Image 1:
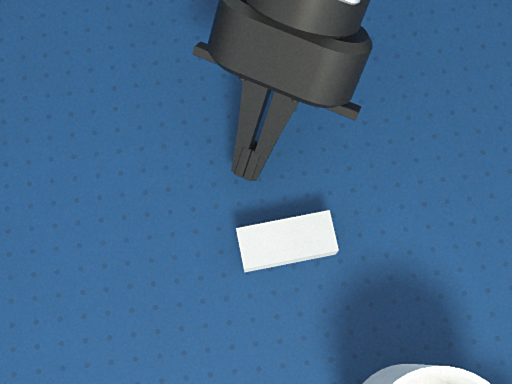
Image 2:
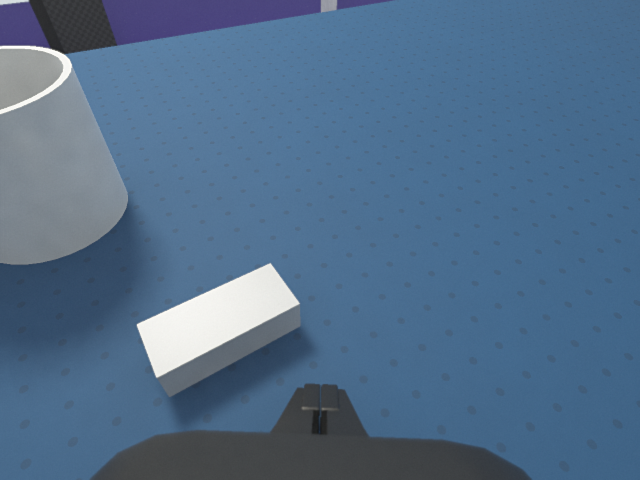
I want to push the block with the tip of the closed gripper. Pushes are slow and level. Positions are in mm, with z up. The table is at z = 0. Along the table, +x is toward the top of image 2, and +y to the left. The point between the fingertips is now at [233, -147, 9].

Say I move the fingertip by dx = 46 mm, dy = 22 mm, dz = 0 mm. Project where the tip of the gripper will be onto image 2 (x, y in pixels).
[272, 301]

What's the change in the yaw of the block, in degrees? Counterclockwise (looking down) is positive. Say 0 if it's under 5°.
31

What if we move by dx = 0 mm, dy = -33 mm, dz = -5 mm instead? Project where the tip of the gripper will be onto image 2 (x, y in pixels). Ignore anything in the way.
[403, 408]

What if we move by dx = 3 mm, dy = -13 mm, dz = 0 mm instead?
[354, 395]

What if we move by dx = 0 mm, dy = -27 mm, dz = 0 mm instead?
[392, 402]

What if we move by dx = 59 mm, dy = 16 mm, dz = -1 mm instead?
[287, 281]

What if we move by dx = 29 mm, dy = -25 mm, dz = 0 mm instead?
[376, 334]
